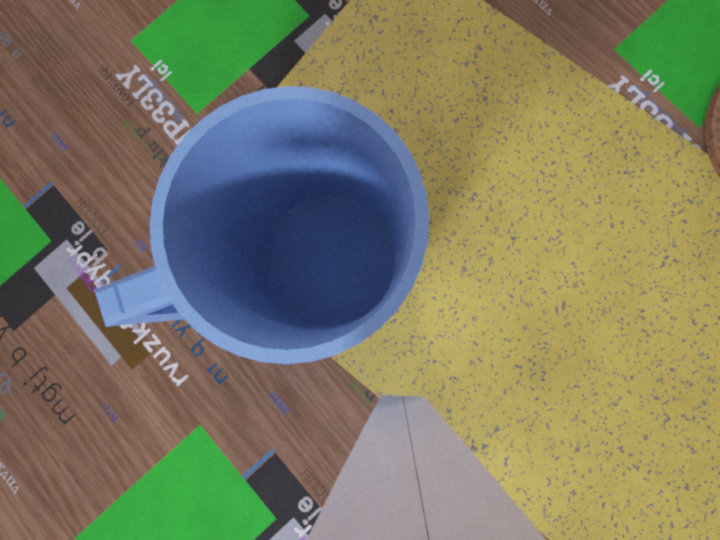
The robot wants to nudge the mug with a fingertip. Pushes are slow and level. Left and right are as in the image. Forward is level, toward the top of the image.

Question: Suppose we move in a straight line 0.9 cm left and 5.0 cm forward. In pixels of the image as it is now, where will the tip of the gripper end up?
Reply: [373, 256]

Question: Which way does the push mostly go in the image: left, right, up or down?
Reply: up

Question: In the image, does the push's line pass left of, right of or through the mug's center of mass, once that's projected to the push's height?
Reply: Right of it

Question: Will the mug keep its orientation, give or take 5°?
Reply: No.

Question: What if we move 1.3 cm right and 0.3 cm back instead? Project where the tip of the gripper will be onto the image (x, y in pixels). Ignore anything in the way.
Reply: [441, 417]

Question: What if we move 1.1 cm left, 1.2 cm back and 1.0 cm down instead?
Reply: [369, 433]

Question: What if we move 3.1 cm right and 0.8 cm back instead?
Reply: [498, 433]
